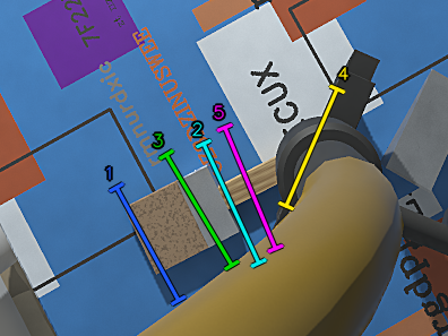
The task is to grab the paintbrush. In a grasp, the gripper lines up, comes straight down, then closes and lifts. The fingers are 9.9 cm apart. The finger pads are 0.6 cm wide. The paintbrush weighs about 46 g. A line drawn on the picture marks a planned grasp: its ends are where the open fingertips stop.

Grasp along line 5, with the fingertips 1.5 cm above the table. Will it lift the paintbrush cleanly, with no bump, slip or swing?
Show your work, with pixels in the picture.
Open fingertips: (224, 127) and (275, 248)
Way in: clear.
Between the pads: nothing. They close 0.3 cm short of it.
Answer: No.
